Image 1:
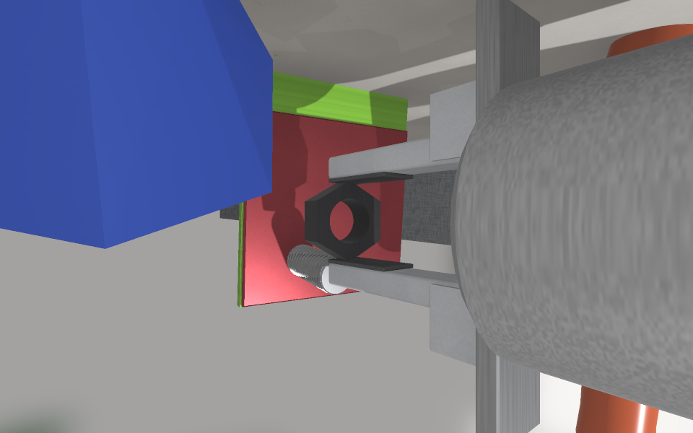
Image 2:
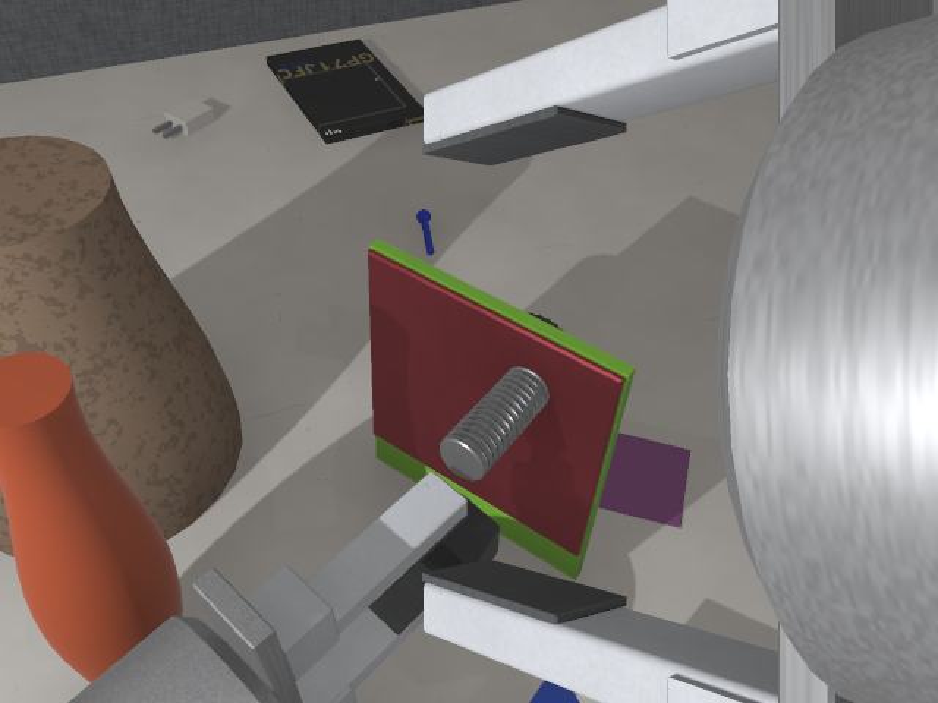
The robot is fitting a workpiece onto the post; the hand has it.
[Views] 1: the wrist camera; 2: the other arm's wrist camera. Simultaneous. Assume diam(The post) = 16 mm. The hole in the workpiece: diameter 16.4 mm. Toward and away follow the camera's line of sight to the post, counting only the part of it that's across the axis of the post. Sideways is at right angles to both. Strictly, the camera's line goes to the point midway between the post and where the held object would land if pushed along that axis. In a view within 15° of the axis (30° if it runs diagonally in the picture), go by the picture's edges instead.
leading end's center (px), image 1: x=335, y=220
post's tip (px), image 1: x=337, y=276
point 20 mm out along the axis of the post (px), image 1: x=364, y=289
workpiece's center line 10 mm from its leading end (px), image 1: x=346, y=220
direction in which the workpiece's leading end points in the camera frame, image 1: [-0.45, 0.00, 0.90]
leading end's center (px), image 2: x=461, y=518
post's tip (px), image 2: x=460, y=461
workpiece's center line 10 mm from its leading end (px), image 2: x=444, y=544
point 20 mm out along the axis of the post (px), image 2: x=417, y=507
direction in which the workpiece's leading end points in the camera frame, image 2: [0.50, -0.66, 0.56]
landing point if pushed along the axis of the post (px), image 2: x=465, y=514
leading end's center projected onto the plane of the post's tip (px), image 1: x=332, y=220
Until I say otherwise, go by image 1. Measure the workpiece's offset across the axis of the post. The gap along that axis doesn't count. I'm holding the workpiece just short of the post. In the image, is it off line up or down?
up
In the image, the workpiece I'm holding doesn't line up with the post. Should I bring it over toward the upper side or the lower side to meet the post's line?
lower
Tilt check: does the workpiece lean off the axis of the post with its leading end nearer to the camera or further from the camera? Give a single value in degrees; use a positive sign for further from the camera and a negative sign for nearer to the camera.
7
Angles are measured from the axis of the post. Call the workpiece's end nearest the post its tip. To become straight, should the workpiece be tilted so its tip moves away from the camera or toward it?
It should be tilted so its tip moves toward the camera.
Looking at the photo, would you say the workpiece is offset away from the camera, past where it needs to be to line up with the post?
No
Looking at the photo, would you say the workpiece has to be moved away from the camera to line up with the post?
Yes
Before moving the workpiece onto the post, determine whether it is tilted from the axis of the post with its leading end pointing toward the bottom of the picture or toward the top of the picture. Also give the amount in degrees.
down, 3°
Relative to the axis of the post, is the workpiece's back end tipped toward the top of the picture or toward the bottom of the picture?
up
